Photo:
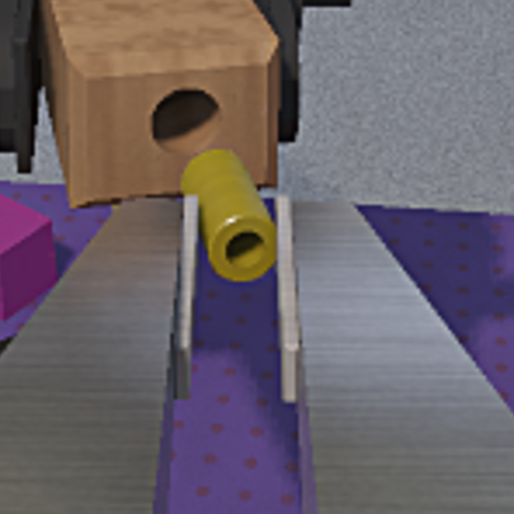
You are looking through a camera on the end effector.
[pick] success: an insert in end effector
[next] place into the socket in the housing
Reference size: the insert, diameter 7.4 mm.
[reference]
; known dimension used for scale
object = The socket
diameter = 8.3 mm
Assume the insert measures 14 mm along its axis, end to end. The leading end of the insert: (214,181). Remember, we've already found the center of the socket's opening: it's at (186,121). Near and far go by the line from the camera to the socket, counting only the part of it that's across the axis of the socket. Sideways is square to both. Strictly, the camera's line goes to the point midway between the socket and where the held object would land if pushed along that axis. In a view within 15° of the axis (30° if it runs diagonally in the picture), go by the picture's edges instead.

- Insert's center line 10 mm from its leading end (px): (235,227)
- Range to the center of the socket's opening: 16.4 cm
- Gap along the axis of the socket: 10.2 mm
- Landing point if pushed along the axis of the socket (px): (195,139)
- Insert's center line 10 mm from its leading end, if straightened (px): (235,227)

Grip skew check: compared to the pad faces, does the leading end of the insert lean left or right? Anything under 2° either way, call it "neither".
Left

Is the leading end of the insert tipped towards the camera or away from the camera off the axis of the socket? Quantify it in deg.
0°

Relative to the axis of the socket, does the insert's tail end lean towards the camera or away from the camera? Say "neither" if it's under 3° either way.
neither

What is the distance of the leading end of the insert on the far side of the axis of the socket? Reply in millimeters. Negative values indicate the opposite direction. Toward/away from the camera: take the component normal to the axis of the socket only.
2.6

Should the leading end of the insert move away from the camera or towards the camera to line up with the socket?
Towards
